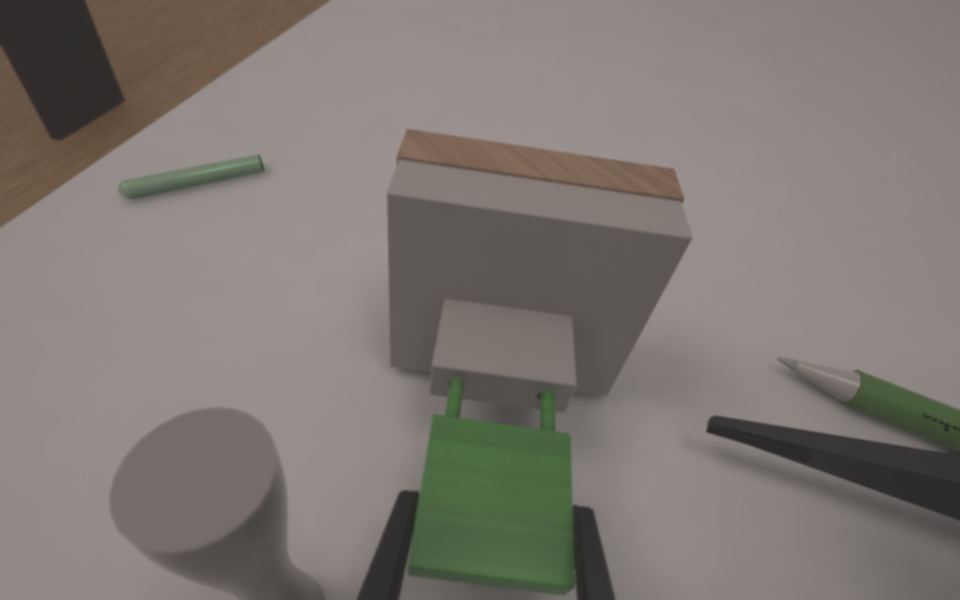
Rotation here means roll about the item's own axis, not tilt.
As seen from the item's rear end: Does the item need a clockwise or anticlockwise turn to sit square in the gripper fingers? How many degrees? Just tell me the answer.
anticlockwise, 7°

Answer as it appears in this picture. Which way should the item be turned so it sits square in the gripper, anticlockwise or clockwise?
anticlockwise

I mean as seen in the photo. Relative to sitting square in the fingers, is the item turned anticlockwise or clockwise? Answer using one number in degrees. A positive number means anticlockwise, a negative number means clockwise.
-7
